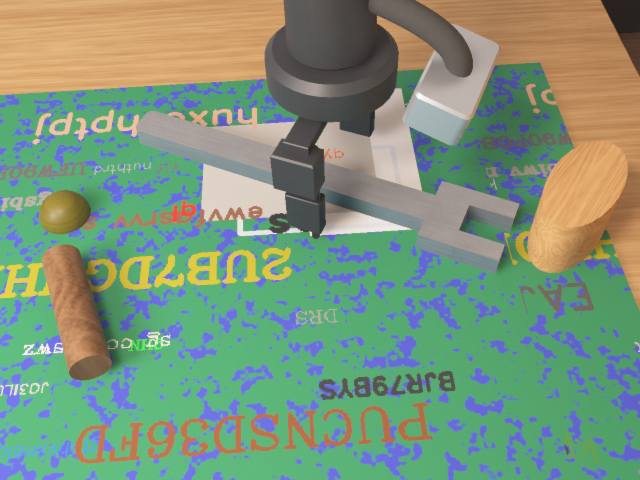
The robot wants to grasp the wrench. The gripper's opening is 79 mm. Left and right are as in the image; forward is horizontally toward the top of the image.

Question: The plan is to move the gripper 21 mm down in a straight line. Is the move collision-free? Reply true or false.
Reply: false
